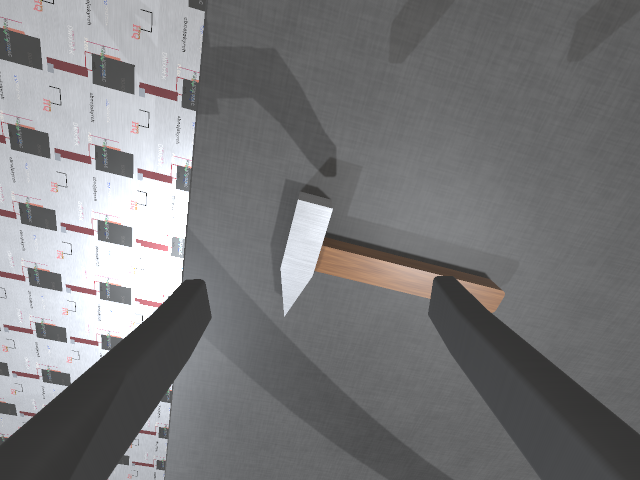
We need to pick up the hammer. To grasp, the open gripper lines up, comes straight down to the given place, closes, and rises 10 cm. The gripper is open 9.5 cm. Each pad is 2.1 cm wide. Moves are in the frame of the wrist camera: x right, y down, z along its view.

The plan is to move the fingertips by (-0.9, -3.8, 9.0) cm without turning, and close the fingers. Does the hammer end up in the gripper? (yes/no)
yes

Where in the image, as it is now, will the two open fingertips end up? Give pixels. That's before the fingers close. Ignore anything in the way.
(243, 223) and (372, 222)

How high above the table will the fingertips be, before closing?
1.1 cm

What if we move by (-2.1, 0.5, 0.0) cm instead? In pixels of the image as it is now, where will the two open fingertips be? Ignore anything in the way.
(160, 312) and (382, 309)

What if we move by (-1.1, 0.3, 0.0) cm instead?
(183, 308) and (404, 305)

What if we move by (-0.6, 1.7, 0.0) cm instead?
(195, 340) and (417, 337)

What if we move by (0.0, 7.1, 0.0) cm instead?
(208, 465) and (430, 461)
